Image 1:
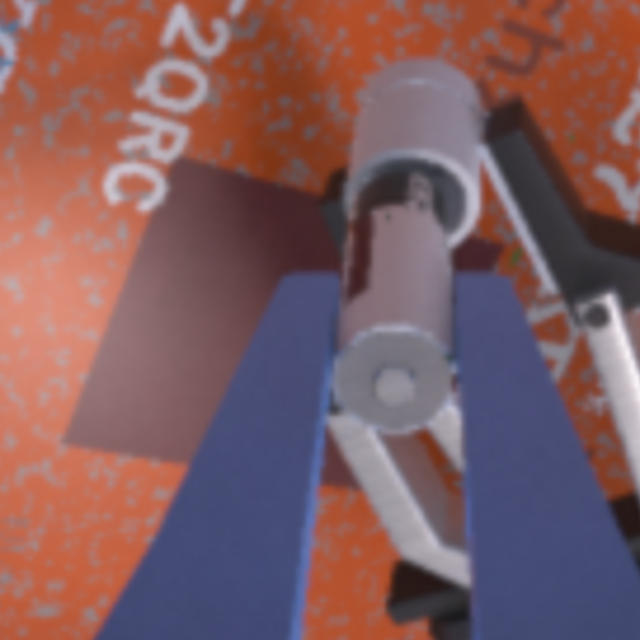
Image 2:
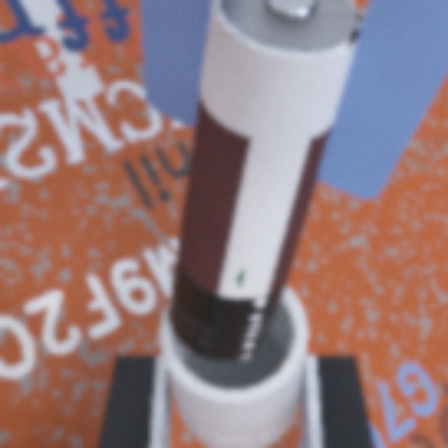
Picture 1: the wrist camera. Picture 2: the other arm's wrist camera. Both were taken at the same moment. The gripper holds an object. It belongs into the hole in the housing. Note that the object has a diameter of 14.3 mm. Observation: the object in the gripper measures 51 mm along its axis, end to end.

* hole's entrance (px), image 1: (412, 203)
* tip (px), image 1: (399, 215)
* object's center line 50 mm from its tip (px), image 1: (394, 381)
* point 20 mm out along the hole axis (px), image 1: (403, 290)
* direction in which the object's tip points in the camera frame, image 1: [0.00, -0.25, 0.97]
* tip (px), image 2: (220, 317)
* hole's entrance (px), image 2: (233, 330)
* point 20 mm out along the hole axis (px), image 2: (228, 265)
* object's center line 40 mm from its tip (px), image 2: (270, 90)
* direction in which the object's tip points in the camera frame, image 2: [-0.14, 0.70, 0.70]
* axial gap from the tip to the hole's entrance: 3 mm
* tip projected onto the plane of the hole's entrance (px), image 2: (221, 325)
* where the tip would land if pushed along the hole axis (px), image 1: (400, 203)
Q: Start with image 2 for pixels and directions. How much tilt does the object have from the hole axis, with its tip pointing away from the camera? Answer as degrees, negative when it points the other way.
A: -12
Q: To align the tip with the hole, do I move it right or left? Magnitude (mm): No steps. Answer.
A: right, 2 mm
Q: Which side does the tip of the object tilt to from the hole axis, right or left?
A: left
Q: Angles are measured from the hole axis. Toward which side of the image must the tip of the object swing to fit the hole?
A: Right
